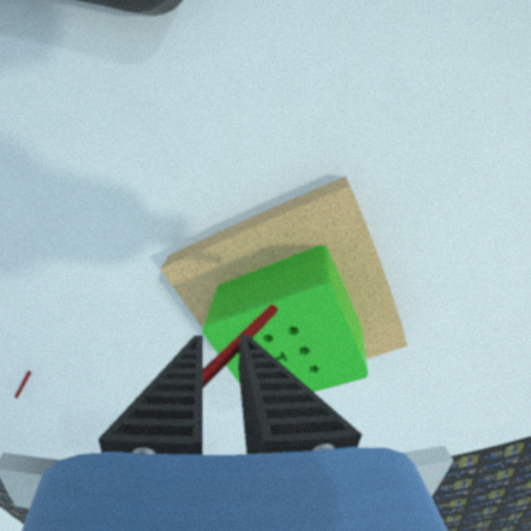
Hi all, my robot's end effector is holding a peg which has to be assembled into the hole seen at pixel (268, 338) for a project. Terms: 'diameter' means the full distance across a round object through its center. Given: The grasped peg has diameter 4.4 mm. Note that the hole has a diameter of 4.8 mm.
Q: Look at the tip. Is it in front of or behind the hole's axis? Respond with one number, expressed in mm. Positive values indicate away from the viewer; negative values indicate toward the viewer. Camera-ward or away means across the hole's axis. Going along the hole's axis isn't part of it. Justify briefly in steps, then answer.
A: Tip at (273, 308), hole at (268, 338)
Gap along the axis ≈ 7.3 mm
Pushed straight in, it lands at (274, 298)
Its miss has a component of 40.6 px toward the viewer
Scale that way ≈ 1.79 px/mm
Offset = 40.6 / 1.79 = 22.7 mm
So: -22.7
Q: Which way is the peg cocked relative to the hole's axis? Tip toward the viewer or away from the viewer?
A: away
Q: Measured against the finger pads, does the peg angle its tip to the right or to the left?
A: right
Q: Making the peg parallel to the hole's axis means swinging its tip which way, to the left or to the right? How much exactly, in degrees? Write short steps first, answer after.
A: Tip at (273, 308)
50 mm back along its center line: (212, 369)
If it were straight, that would be at (259, 404)
The difference has a component of 51.7 px to the left
At about 3.25 px/mm, that's 51.7 / 3.25 = 15.9 mm
Its tail end leans asin(15.9 / 50) = 19° that way, so its tip points to the right
So: 19° left
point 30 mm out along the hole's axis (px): (260, 387)
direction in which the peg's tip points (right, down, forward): [0.52, -0.35, 0.78]
